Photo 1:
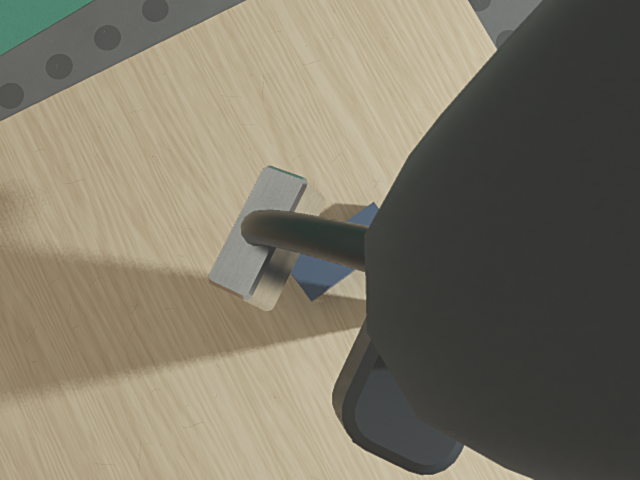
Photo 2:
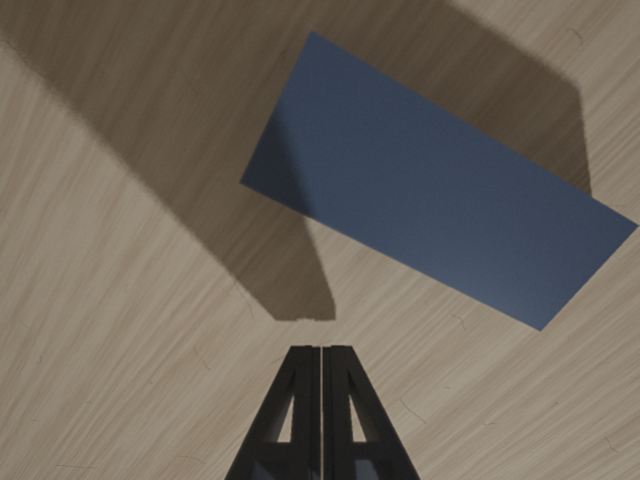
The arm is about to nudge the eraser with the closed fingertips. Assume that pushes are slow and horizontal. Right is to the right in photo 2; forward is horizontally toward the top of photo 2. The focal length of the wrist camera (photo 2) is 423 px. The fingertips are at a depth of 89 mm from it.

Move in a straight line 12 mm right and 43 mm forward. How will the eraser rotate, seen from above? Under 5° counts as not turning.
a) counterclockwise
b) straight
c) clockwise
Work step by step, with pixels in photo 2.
The push goes from (321, 352) to (394, 150).
In photo 2, it goes mostly up.
The center of mass is at (433, 191).
The push's line passes left of the center of mass.
Pushing up, left of the center of mass, turns it clockwise.
Answer: c

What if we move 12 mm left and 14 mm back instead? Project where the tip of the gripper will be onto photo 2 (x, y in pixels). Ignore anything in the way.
(267, 402)

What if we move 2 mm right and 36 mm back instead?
(330, 468)
